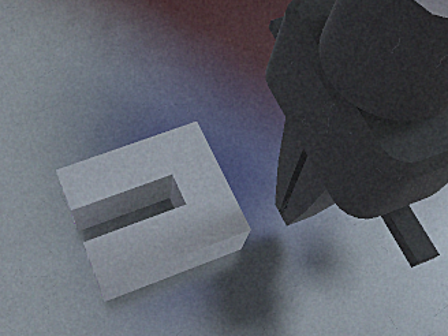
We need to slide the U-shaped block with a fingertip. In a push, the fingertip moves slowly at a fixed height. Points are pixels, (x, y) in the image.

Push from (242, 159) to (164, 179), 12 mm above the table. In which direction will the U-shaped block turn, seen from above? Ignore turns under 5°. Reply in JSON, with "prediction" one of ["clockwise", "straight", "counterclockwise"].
{"prediction": "counterclockwise"}

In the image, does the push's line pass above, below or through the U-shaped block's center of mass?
Above it

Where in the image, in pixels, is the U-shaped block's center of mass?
(155, 208)
